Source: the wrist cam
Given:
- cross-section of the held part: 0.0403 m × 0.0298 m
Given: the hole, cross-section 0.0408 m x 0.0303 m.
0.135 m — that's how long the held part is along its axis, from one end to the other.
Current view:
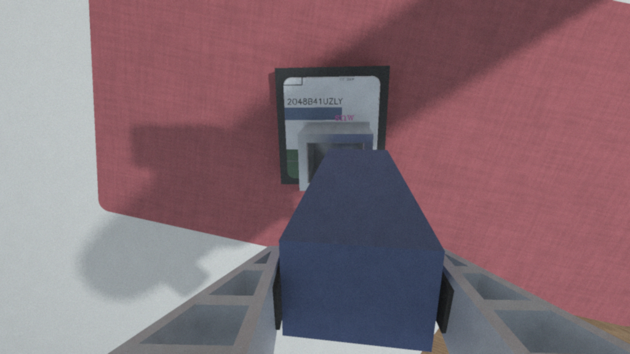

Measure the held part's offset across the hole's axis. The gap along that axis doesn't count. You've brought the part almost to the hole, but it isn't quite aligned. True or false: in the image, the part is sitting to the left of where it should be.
False

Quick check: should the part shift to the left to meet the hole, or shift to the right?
It should shift to the left.

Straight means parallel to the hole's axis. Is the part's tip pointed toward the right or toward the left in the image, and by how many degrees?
Toward the right, 3°

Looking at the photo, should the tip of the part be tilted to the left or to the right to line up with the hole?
To the left.

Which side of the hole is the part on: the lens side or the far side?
the far side

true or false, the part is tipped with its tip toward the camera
false

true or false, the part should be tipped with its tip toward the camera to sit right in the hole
true

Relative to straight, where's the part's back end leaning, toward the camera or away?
It's leaning toward the camera.
